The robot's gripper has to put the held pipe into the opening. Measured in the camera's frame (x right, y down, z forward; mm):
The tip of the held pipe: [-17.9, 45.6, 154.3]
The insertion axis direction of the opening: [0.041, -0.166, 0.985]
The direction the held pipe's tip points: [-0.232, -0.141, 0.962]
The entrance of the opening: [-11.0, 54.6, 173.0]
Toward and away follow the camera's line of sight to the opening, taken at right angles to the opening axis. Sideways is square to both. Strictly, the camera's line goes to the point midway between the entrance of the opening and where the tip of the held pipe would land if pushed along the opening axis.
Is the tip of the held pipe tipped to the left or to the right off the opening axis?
Left
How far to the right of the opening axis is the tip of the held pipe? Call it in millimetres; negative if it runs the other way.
-9.2
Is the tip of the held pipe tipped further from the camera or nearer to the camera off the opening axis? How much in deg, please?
Further, 5°
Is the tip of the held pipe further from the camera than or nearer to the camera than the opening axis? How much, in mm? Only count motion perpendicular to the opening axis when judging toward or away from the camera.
Nearer, 10.0 mm
